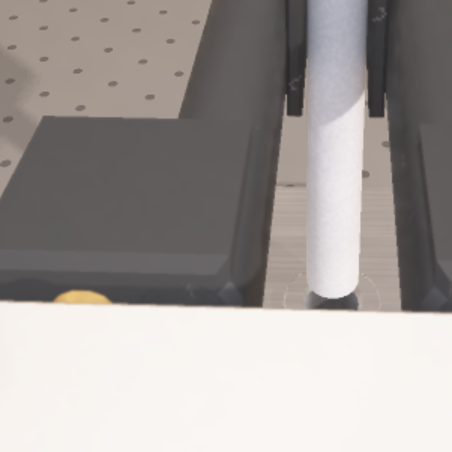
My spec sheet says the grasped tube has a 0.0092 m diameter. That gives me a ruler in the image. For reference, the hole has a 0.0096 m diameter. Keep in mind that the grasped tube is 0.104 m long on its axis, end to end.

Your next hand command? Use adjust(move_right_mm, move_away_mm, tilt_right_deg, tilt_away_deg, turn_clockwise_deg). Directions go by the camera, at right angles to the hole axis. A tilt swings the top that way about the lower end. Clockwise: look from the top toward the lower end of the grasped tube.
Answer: adjust(0.0, 0.1, 0, 0, 0)
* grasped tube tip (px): (332, 277)
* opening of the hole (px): (332, 300)
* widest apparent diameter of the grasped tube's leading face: 52 px
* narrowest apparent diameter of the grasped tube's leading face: 40 px
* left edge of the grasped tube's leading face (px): (306, 277)
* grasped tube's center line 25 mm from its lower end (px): (334, 165)
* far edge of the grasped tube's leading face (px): (332, 258)
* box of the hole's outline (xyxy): [305, 280, 358, 321]
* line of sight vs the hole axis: 42.4 degrees
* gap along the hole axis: 6 mm
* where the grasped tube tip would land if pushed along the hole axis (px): (332, 300)
